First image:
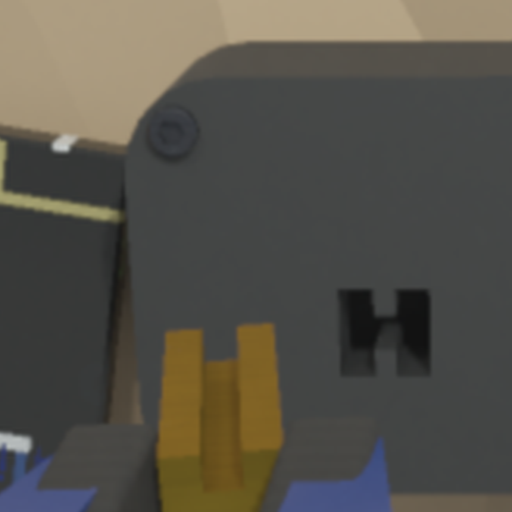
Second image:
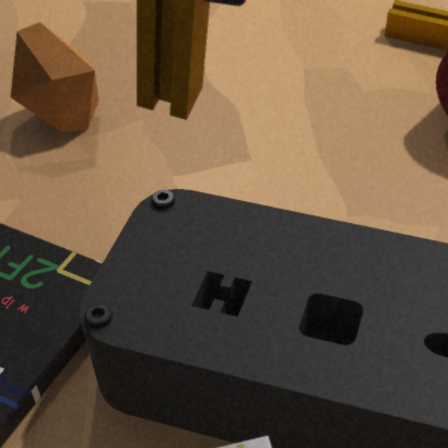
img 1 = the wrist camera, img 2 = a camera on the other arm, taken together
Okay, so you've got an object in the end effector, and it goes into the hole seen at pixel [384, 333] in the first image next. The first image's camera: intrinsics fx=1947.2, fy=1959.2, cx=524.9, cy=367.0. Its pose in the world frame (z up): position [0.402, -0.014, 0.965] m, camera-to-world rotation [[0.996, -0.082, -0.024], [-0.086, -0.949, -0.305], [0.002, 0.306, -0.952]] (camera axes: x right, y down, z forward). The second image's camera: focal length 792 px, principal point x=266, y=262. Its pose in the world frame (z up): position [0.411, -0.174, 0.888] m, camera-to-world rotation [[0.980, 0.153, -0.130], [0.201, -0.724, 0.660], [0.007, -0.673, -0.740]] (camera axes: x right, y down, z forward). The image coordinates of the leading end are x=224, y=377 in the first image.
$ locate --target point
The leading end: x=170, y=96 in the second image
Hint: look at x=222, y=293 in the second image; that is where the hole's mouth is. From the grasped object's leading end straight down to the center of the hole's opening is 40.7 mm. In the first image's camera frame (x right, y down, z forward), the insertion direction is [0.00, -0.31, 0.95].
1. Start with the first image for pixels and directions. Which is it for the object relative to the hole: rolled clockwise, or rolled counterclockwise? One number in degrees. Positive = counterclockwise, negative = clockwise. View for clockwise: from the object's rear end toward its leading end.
2
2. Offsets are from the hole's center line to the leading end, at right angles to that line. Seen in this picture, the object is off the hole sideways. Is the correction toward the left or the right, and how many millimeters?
Toward the right, 13.2 mm
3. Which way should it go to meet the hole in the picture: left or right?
Right
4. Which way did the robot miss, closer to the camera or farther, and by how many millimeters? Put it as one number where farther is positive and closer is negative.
-4.1 mm
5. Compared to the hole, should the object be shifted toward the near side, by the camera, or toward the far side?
Toward the far side, 4.1 mm.
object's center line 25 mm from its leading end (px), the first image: x=225, y=495
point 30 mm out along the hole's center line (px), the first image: x=363, y=426
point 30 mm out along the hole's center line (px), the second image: x=216, y=184
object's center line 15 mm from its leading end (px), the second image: x=173, y=25
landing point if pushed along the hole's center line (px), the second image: x=185, y=253
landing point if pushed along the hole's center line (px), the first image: x=279, y=258
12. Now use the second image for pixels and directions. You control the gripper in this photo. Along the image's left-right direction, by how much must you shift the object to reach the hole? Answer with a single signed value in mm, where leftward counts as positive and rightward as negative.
-6.9 mm
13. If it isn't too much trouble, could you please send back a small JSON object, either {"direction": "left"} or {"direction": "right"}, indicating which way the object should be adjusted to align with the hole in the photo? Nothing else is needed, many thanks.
{"direction": "right"}
